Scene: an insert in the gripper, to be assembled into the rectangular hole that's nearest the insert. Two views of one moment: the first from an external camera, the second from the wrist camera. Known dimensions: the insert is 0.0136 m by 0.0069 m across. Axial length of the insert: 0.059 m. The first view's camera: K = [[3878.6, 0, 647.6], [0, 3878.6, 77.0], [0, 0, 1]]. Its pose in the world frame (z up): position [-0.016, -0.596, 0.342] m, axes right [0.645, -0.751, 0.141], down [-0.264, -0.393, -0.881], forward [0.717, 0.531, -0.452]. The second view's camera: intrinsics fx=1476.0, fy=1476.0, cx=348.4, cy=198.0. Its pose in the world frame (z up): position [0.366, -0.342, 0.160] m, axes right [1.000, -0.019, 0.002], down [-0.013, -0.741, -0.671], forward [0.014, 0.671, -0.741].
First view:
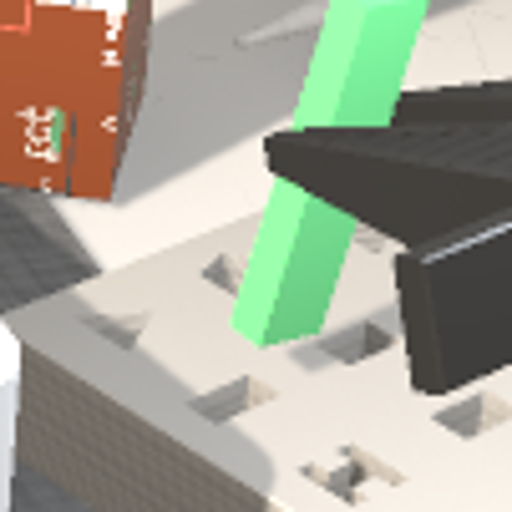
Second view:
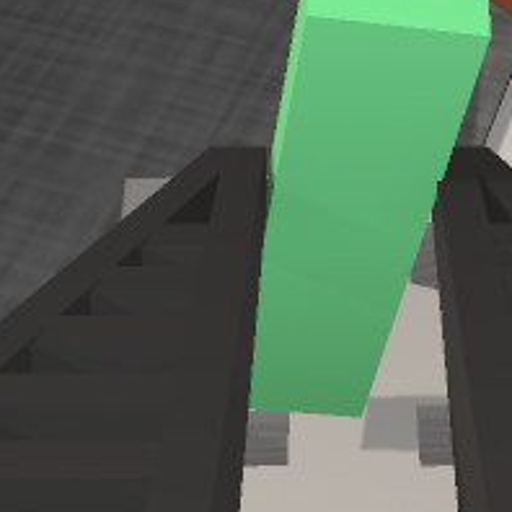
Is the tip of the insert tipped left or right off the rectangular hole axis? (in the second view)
left
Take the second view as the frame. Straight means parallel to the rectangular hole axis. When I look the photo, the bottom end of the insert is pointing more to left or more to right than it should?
left
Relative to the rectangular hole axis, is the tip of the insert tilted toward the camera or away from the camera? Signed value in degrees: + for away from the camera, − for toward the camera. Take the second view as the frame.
6
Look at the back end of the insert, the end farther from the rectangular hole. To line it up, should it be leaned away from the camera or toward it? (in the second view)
Away
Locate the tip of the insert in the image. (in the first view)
[275, 328]
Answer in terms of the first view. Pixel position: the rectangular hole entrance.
[233, 399]
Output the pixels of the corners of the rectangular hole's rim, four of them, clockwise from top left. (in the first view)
[182, 403], [249, 374], [282, 394], [216, 424]
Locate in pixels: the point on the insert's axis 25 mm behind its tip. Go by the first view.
[320, 188]
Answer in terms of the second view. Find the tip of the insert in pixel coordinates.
[298, 383]
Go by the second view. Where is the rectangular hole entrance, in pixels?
[225, 437]
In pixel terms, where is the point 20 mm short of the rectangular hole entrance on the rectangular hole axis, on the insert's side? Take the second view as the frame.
[212, 327]
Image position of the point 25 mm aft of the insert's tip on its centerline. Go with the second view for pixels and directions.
[332, 250]
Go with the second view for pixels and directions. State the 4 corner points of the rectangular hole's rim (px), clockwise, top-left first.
[163, 410], [289, 408], [288, 465], [158, 467]
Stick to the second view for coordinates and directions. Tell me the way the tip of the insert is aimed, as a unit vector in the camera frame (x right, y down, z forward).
[-0.15, 0.59, 0.79]
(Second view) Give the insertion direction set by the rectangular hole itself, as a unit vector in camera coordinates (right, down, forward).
[0.00, 0.67, 0.74]
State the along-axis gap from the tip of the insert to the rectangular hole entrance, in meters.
0.0094
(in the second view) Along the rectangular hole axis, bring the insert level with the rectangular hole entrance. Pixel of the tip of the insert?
[300, 432]
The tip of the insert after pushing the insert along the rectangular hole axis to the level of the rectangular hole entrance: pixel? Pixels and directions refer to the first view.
[269, 380]
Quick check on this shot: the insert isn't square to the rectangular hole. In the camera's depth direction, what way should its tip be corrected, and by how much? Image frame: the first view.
Away from the camera, 3°
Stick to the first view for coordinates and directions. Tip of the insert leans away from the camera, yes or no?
No
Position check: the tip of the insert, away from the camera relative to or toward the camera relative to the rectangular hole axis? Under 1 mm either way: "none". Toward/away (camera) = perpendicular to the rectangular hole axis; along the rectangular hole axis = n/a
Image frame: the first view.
away
